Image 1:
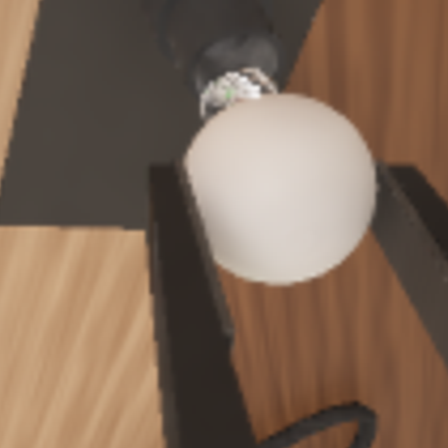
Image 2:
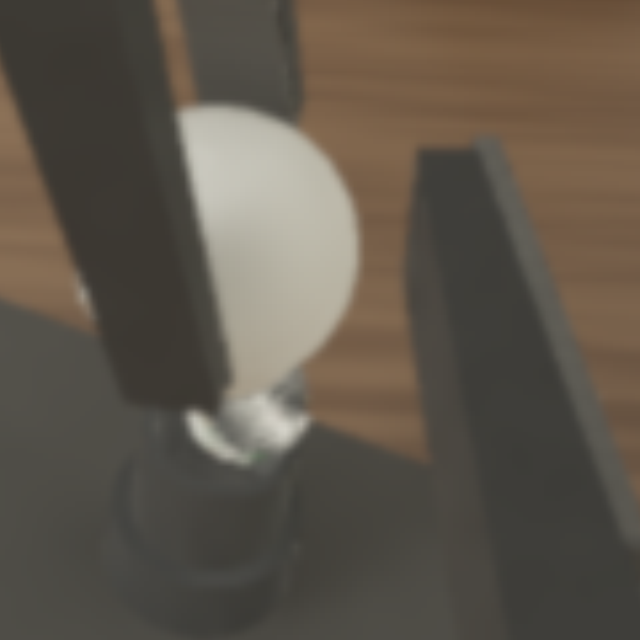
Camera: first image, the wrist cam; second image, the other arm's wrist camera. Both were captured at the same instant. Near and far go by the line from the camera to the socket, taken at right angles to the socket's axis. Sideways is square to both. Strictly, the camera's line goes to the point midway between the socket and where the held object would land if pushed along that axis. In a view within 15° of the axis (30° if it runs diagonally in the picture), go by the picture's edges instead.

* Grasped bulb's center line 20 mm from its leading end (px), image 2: (223, 294)
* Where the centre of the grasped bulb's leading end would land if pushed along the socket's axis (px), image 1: (229, 81)
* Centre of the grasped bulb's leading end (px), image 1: (237, 100)
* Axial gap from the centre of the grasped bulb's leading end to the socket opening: 4.7 mm
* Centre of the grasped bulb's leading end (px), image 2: (249, 413)
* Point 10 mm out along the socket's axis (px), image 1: (254, 109)
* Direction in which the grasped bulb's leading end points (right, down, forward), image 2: [0.20, 0.59, 0.78]
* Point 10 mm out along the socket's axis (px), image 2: (233, 369)
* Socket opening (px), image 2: (221, 431)
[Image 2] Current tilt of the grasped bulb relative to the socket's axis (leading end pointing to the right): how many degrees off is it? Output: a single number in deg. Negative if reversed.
13
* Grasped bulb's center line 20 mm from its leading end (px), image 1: (265, 163)
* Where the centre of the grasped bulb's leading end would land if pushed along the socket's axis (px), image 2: (243, 442)
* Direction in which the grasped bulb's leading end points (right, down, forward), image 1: [0.00, -0.53, 0.85]
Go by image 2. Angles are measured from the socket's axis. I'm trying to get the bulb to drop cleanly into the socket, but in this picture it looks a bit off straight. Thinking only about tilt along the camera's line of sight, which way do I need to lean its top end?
Away from the camera
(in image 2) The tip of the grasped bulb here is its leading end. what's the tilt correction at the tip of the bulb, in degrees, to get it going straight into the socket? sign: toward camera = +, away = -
+6°
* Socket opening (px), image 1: (235, 69)
